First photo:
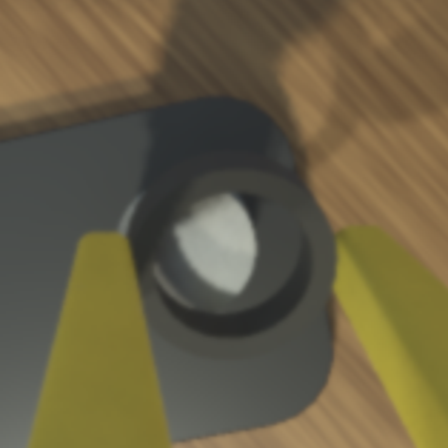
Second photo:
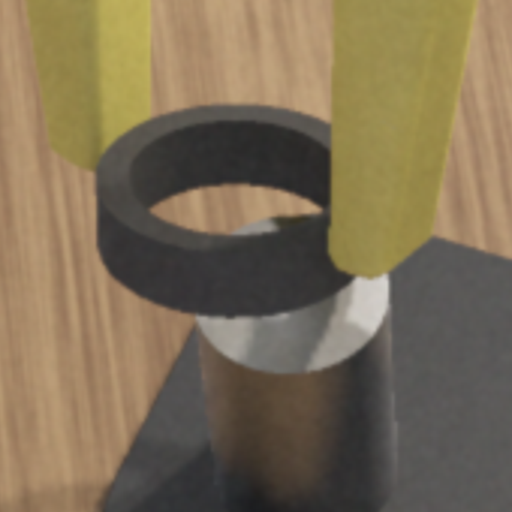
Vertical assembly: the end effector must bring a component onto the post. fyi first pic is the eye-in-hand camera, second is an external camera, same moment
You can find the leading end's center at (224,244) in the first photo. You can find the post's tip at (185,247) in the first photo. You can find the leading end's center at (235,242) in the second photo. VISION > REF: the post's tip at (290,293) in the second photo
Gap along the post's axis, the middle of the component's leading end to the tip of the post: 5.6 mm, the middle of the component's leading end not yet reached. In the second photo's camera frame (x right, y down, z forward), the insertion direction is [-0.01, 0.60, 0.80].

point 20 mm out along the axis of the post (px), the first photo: (180,261)
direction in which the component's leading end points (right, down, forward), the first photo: [0.00, -0.34, 0.94]
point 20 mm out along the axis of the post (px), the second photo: (280,169)
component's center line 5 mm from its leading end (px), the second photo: (235,198)
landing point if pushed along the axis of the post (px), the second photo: (239,275)
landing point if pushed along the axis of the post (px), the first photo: (224,240)

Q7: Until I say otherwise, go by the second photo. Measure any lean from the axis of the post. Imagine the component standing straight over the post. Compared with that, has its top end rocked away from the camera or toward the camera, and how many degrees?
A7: Away from the camera, 20 degrees.

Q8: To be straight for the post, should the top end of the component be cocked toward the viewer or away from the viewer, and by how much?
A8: Toward the viewer, 20°

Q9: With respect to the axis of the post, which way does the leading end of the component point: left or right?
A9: left

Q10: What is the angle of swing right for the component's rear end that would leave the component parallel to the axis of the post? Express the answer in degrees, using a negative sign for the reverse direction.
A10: -5

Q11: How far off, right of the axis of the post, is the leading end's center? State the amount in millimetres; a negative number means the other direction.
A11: -5

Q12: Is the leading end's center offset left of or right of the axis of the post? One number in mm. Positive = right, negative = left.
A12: -5

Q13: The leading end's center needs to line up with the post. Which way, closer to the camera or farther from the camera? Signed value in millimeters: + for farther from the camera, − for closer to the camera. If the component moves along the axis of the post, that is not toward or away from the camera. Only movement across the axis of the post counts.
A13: -3

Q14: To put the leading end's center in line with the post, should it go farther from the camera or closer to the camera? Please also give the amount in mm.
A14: closer, 3 mm

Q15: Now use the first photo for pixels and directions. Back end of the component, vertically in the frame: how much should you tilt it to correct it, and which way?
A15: 18°, up

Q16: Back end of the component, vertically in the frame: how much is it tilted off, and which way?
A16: 18°, down
